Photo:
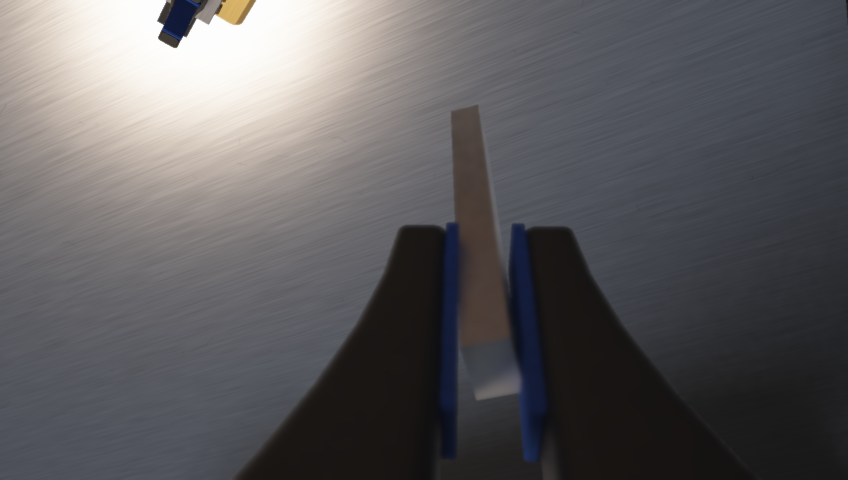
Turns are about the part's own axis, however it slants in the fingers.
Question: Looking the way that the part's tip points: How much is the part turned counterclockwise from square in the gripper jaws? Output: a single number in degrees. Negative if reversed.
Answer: 14

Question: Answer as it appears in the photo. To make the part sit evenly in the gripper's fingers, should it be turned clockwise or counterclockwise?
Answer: clockwise
